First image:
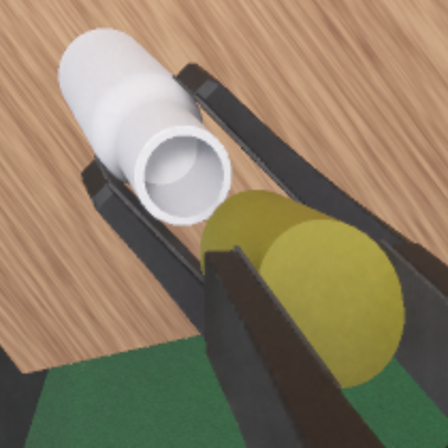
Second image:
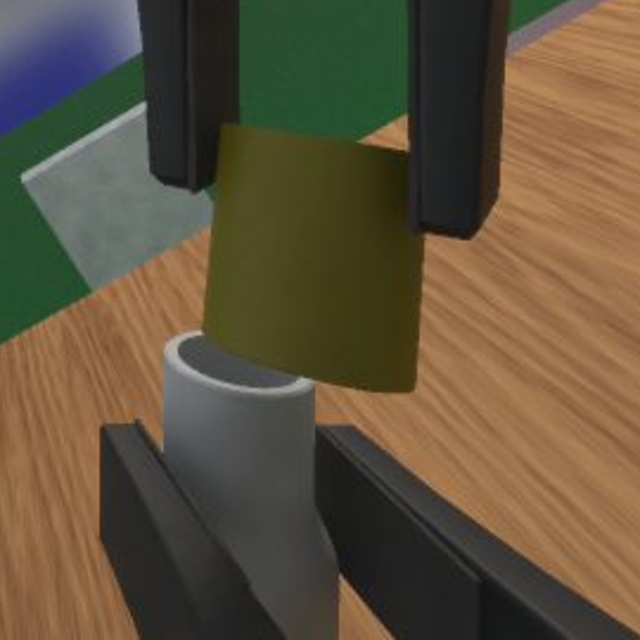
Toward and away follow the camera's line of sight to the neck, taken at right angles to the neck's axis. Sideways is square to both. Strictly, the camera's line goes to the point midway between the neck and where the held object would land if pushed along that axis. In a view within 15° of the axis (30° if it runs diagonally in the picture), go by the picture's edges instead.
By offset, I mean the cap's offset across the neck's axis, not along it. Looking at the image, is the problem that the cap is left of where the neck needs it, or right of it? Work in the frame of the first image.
It's right of it.
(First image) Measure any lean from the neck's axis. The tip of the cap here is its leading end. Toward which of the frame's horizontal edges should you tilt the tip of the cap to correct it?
Toward the top edge
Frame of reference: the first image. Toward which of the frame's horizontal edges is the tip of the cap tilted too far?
Toward the bottom edge
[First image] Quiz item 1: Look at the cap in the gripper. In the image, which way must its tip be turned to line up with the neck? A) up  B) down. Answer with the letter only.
A
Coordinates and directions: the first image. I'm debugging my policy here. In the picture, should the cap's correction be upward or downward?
Upward
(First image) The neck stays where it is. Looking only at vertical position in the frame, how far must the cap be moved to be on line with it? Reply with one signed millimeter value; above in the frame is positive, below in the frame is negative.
+12.0 mm
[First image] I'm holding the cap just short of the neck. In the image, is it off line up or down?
down
